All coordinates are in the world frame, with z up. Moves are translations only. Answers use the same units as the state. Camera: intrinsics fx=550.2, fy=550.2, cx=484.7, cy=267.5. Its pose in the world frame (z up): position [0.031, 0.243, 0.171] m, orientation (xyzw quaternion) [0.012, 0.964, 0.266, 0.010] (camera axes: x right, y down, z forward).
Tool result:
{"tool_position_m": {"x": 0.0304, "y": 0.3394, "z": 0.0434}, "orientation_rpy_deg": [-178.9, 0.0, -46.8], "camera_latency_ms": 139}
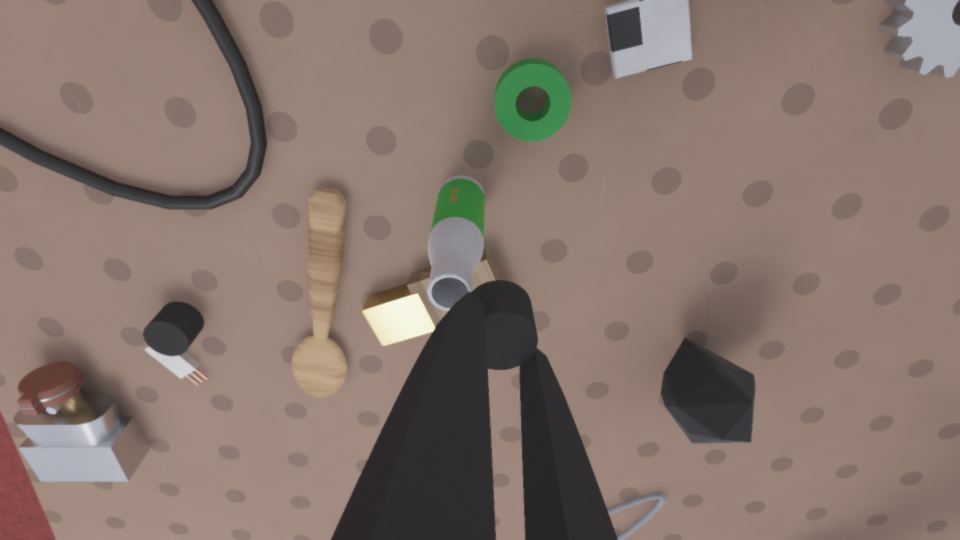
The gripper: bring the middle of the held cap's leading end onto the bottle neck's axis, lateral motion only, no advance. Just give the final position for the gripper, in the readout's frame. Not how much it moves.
{"x": 0.0454, "y": 0.3373, "z": 0.0434}

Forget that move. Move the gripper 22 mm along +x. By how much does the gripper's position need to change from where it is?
{"x": 0.0220, "y": 0.0000, "z": 0.0000}

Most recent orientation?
[-178.9, 0.0, -46.8]
